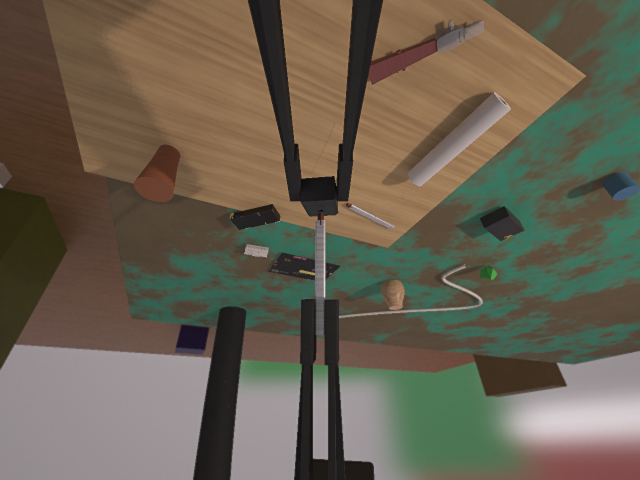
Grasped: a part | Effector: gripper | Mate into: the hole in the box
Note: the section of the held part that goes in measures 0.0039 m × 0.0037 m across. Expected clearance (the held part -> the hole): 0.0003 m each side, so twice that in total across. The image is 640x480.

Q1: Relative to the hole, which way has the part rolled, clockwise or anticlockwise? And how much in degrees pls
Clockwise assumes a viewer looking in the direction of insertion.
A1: Unclear from this view: somewhere between 61 degrees clockwise and 9 degrees anticlockwise. I'd look again from closer, or from another side.
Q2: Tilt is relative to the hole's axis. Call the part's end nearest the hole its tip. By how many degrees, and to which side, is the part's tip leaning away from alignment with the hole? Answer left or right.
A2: 2 degrees, right
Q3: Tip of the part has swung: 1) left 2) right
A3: 2
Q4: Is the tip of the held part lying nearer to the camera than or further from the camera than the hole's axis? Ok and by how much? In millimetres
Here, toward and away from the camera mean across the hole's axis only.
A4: nearer, 4 mm
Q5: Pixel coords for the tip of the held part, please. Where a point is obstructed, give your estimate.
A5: (320, 213)
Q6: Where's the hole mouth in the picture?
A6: (320, 211)
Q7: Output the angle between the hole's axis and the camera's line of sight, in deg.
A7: 73 degrees
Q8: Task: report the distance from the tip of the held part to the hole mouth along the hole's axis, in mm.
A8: 3 mm
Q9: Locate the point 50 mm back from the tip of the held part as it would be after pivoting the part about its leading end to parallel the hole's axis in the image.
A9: (323, 299)
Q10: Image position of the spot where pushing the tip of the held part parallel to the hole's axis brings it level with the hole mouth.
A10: (320, 209)
